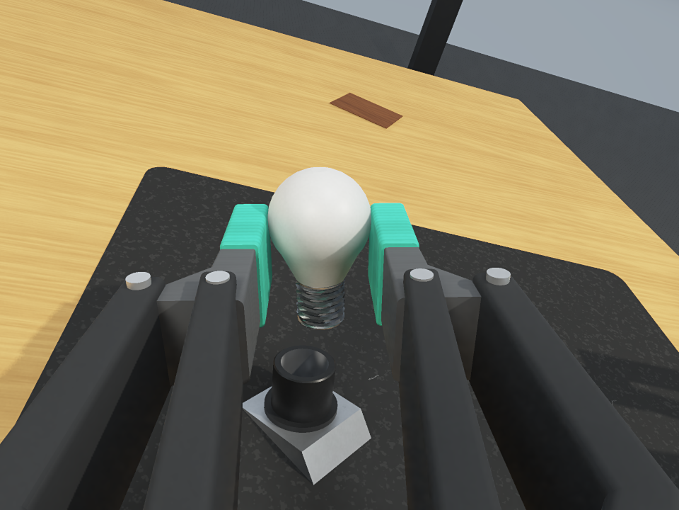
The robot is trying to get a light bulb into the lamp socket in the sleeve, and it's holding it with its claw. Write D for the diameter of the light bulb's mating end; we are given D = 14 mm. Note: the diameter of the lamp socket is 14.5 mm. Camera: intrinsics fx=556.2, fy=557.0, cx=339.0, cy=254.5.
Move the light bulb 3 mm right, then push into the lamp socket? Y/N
No. That move goes the wrong way. Swing the light bulb's tail end 6° right, pivoting on its leading end. Shift the light bulb 3 mm left. Then push it straight in.

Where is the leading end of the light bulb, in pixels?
x=320, y=318

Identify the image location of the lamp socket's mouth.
x=304, y=362

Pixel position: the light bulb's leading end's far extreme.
x=321, y=306

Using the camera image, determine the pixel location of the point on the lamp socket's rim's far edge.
x=306, y=348

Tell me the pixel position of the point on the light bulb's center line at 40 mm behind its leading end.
x=319, y=186

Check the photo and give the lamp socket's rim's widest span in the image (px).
48 px

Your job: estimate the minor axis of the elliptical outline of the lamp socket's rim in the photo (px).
28 px

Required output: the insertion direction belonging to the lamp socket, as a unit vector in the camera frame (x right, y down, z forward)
[-0.10, 0.91, 0.41]

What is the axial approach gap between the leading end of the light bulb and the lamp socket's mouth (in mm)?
16 mm

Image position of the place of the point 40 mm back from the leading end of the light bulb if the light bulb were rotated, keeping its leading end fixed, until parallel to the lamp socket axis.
x=334, y=185

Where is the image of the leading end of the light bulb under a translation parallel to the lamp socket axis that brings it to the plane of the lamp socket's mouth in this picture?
x=316, y=363

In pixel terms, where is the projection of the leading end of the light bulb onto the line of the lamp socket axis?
x=309, y=317
